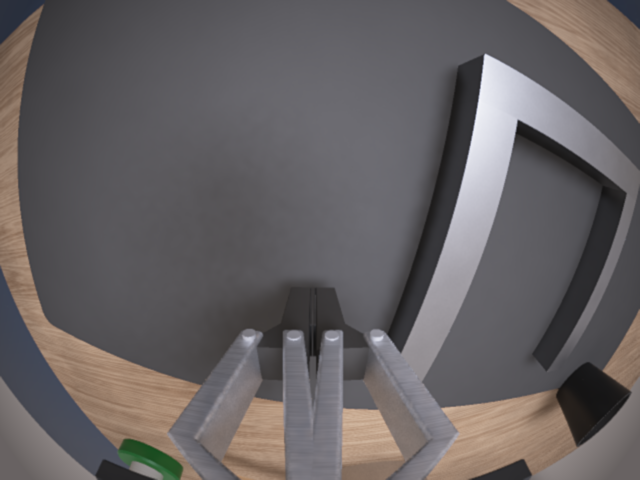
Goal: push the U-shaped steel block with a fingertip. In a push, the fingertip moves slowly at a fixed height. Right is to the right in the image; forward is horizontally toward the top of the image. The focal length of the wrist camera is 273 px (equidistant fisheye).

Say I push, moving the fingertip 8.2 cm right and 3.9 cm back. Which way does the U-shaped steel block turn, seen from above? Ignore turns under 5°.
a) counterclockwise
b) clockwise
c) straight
a
